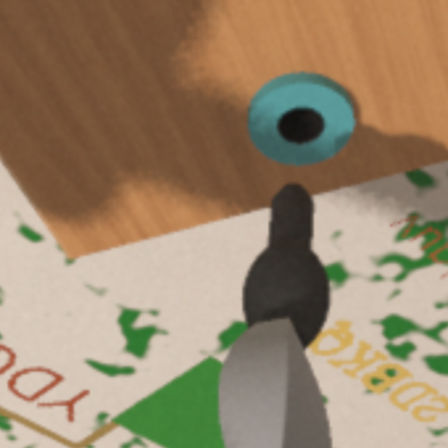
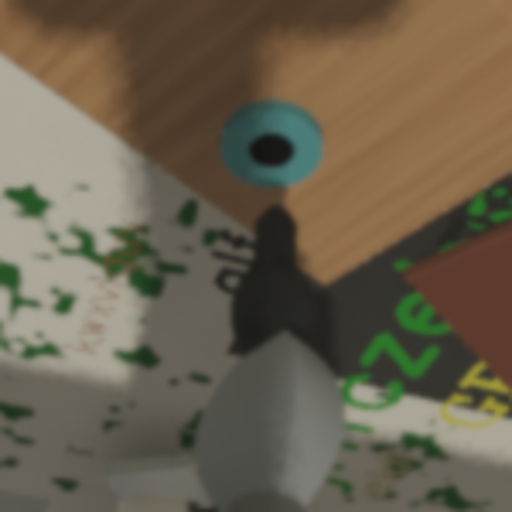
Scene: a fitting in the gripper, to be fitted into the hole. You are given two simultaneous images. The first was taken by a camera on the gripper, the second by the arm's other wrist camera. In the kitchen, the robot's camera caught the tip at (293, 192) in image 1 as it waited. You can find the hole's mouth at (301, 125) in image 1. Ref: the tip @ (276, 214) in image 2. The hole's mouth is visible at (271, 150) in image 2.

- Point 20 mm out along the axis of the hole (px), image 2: (269, 289)
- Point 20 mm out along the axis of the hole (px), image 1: (309, 265)
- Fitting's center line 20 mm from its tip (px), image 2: (271, 356)
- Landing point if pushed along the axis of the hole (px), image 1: (289, 116)

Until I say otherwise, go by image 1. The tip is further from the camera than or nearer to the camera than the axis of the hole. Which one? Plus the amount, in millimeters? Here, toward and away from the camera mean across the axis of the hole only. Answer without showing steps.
1.3 mm nearer

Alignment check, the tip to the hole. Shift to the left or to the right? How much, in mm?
1.2 mm right

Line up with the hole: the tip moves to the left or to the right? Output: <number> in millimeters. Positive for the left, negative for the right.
-1.2
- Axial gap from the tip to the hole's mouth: 11.2 mm

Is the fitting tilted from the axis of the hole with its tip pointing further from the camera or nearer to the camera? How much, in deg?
2° further

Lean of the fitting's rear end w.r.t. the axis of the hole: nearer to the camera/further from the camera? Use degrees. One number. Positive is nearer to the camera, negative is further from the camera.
2

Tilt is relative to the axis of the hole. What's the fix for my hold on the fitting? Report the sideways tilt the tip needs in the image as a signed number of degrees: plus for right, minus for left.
-5°

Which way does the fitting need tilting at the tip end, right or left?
Left
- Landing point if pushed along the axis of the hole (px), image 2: (277, 139)
